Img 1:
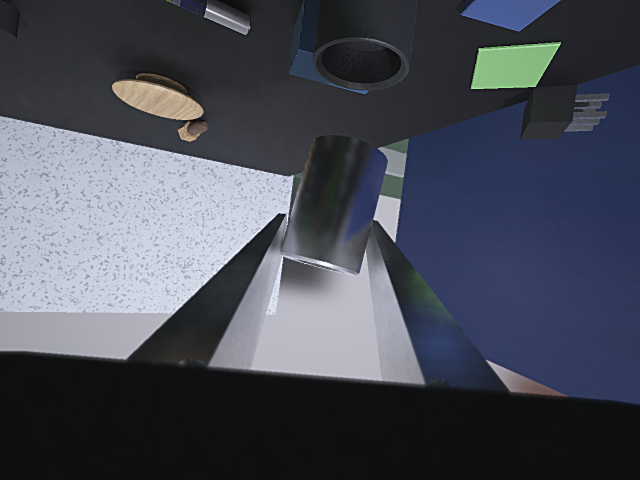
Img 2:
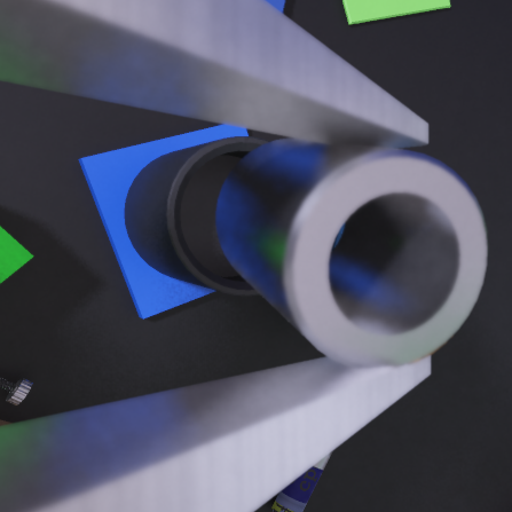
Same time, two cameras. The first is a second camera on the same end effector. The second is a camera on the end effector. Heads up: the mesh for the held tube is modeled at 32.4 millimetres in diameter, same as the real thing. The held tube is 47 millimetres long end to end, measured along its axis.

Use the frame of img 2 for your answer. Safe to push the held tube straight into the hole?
No. Swing the held tube's back end 8° toward the top of the picture and 8° further from the camera, pivoting on its leading end. Shift the held tube 5 mm further from the camera. Then slide it straight in.
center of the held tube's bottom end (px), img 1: [348, 155]
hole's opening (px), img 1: [359, 68]
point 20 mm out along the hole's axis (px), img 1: [353, 115]
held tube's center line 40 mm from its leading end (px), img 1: [323, 248]
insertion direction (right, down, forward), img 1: [0.13, -0.99, -0.01]
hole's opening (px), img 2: [250, 216]
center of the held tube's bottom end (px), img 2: [297, 218]
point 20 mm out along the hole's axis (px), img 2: [283, 217]
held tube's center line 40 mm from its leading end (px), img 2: [377, 255]
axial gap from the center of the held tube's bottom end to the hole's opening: 38 mm
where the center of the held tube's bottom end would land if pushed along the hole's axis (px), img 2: [230, 216]
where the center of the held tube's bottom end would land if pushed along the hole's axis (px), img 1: [361, 62]

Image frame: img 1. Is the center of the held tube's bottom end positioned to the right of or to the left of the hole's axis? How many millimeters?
0 mm

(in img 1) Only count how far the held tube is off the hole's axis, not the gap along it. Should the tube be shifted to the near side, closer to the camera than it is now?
No

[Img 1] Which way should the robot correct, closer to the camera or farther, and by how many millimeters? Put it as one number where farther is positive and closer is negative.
+5 mm
